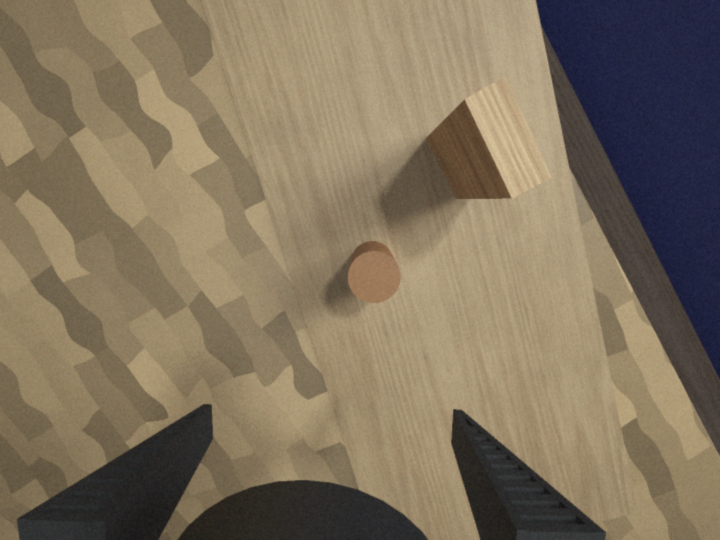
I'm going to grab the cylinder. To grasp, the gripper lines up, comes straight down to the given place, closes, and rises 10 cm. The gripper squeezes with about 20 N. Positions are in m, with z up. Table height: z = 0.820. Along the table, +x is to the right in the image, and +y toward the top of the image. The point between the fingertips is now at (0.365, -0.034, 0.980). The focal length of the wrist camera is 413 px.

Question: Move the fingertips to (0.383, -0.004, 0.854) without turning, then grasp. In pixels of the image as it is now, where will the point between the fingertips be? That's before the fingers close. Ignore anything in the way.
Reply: (372, 276)

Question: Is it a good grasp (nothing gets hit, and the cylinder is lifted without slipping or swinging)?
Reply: Yes.

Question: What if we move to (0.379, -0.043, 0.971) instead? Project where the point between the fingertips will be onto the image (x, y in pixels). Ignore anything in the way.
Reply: (368, 432)

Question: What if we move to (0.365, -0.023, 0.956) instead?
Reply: (336, 367)
